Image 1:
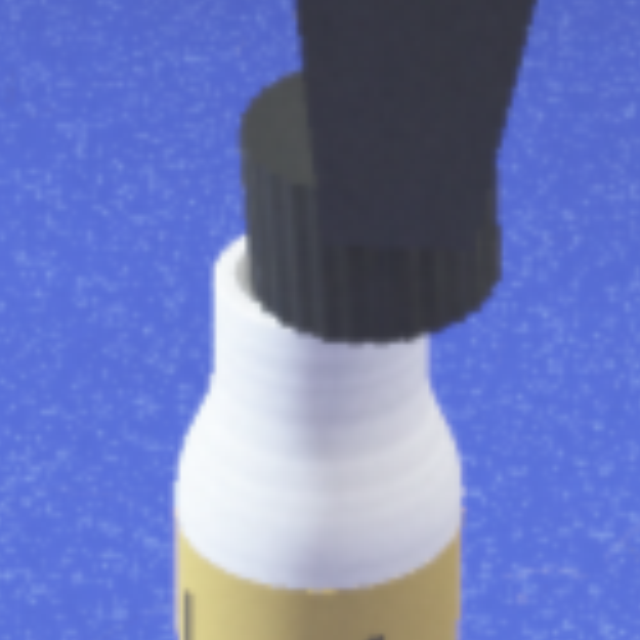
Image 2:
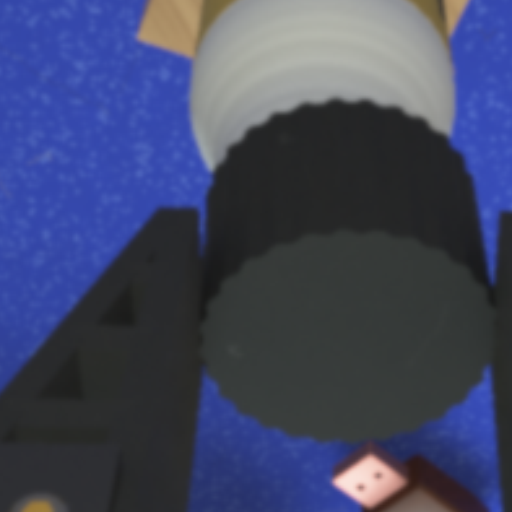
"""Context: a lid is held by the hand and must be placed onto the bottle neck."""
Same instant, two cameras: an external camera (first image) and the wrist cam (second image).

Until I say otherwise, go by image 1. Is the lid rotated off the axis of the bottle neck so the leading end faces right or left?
Right

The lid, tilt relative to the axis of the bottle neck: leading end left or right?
Right

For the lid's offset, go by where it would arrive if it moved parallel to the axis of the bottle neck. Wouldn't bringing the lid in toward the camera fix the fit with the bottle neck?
No

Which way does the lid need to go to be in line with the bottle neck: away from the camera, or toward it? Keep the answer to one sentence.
It needs to go away from the camera.

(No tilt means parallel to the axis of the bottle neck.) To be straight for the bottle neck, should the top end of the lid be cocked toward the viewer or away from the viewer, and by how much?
Away from the viewer, 2°

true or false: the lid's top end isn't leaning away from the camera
true
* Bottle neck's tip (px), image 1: [322, 271]
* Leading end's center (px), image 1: [375, 273]
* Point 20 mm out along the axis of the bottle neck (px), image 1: [323, 127]
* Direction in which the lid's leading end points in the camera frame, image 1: [0.05, 0.86, 0.51]
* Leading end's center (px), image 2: [340, 208]
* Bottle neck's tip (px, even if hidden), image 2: [320, 246]
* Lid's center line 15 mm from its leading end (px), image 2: [346, 300]
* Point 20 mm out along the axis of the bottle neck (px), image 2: [318, 363]
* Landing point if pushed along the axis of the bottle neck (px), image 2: [340, 201]
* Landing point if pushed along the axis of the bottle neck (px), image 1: [375, 282]

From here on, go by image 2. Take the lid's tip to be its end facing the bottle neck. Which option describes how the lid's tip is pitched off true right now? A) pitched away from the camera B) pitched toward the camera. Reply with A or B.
B

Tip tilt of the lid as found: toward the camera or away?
As found, the tip is tilted 4° toward the camera.

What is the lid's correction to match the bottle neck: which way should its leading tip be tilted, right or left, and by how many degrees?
Right, 2 degrees

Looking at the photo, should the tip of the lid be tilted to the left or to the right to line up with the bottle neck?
To the right.
